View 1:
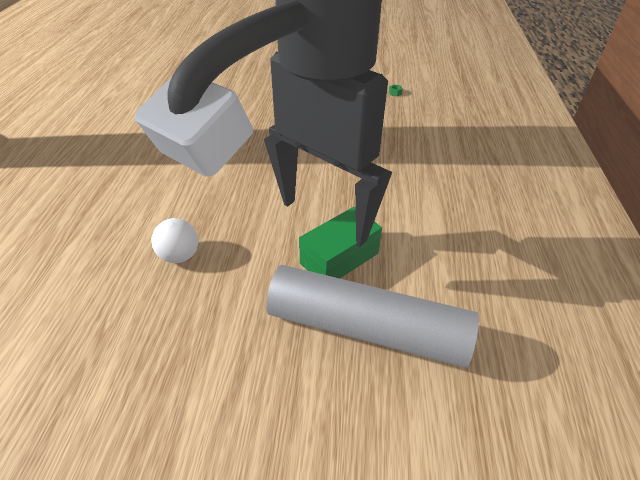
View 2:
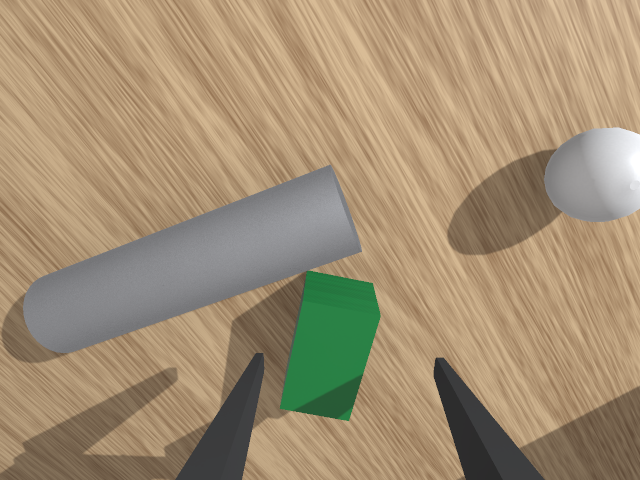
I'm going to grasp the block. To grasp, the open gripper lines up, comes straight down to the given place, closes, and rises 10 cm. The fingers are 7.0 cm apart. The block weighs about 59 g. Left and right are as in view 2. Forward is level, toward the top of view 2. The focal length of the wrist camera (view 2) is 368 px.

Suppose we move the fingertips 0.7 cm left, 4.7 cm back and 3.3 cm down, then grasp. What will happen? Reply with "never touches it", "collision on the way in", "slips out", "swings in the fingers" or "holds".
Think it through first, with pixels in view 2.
Open fingertips: (266, 393) and (395, 396)
Their height above the table: 1.2 cm
Way in: clear.
The fingers overlap it by 2.0 cm from their tips.
They meet a corner or a slope.
That's too steep for friction to hold.
Answer: slips out
